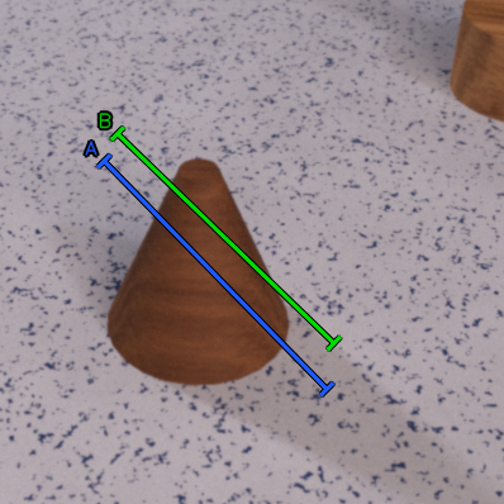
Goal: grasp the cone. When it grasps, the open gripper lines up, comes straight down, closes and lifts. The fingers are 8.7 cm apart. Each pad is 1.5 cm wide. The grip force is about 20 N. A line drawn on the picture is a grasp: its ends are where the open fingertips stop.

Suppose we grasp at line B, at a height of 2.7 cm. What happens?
It's held firmly, and lifts cleanly.
